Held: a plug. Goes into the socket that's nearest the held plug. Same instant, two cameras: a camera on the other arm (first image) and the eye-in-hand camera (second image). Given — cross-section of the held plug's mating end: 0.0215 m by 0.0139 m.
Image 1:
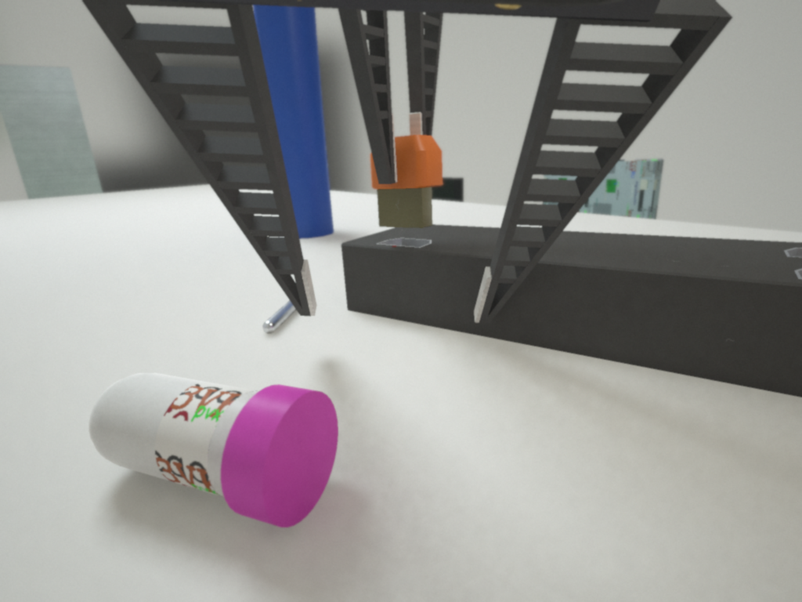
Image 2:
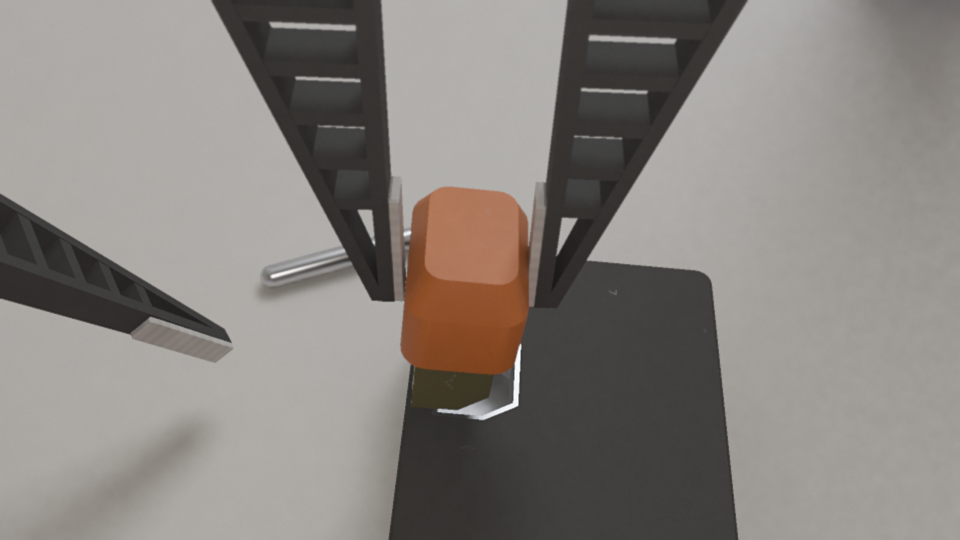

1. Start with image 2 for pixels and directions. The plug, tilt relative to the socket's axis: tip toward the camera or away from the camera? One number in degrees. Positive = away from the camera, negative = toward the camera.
-1.3
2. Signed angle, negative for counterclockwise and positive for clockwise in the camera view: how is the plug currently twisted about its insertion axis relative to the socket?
-2.1°
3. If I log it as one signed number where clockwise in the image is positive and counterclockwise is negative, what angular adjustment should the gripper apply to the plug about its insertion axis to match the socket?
2.1°
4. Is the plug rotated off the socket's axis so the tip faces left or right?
left
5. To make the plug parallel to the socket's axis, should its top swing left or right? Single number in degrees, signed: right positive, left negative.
-2.6
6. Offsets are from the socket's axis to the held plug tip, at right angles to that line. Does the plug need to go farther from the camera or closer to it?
Farther from the camera, by 5 mm.
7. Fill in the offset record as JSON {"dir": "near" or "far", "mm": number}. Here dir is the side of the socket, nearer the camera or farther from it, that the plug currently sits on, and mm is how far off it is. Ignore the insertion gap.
{"dir": "near", "mm": 5}
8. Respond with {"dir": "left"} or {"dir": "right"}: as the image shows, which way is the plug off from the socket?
{"dir": "left"}
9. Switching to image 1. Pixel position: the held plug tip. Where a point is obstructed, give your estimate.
(408, 225)
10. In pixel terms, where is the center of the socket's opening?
(406, 242)
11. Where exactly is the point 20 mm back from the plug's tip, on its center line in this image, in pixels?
(406, 177)
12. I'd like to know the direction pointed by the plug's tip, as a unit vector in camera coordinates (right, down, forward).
[0.05, 0.96, 0.28]
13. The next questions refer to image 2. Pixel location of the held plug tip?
(452, 360)
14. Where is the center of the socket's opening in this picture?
(478, 365)
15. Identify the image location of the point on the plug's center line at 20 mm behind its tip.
(463, 293)
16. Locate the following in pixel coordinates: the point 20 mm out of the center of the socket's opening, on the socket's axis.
(485, 304)
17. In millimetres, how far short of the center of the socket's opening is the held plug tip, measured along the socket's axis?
9 mm
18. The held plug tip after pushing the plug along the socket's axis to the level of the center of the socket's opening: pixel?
(450, 384)
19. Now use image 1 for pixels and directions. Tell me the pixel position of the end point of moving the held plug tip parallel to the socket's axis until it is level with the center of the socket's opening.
(409, 245)
